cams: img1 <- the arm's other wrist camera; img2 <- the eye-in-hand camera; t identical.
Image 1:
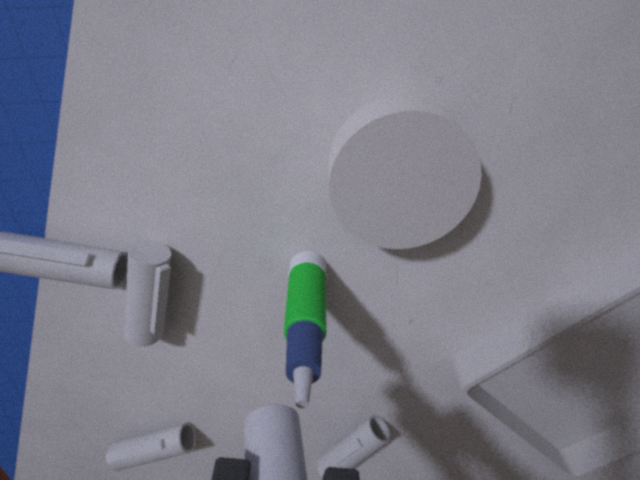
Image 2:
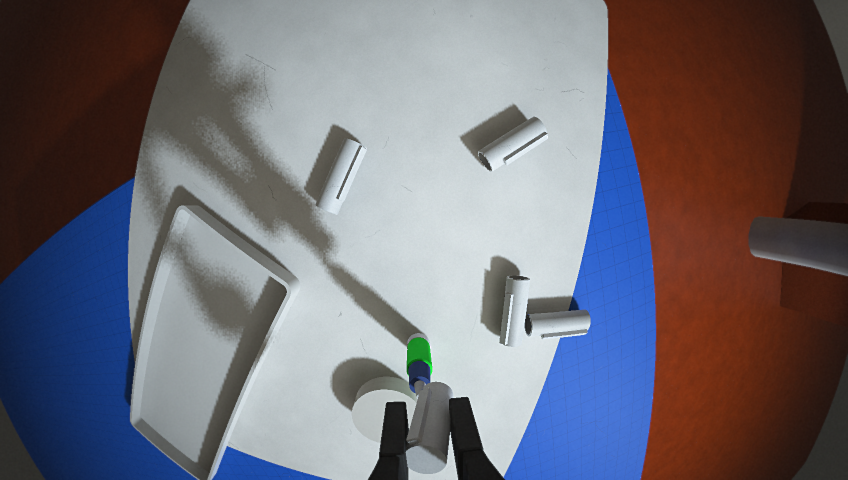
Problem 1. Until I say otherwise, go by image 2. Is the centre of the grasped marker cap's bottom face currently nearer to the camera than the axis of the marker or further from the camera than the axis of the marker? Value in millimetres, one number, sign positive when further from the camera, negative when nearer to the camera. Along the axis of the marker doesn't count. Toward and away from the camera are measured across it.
-2.9
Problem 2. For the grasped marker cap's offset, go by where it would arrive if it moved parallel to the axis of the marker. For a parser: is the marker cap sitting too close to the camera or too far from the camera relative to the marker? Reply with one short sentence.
It is too close to the camera.
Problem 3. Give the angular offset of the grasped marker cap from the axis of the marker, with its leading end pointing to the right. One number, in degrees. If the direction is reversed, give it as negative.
9
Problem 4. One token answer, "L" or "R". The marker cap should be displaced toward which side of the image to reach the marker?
L
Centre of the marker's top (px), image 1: [302, 404]
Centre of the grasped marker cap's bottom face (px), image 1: [271, 420]
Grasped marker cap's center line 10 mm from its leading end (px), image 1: [274, 458]
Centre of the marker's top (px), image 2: [420, 397]
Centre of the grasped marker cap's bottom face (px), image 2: [437, 394]
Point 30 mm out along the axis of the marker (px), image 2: [421, 439]
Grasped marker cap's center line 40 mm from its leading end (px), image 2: [425, 457]
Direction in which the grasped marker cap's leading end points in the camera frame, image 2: [0.13, -0.10, 0.99]
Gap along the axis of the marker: 3.6 mm
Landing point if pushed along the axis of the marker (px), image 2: [436, 390]
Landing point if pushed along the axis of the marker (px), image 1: [273, 408]
